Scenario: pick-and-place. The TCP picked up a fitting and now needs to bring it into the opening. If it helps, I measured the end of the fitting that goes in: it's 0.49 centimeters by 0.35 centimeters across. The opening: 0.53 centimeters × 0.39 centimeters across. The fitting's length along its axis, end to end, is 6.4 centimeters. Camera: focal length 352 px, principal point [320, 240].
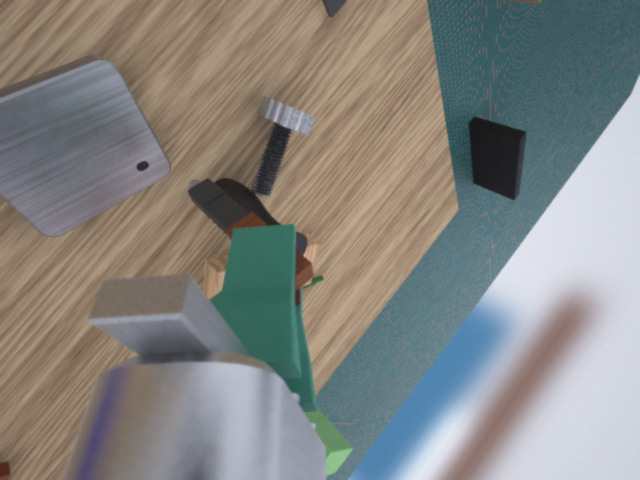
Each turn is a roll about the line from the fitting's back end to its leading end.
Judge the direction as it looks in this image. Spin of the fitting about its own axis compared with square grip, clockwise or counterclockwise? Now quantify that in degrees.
clockwise, 1.8 degrees
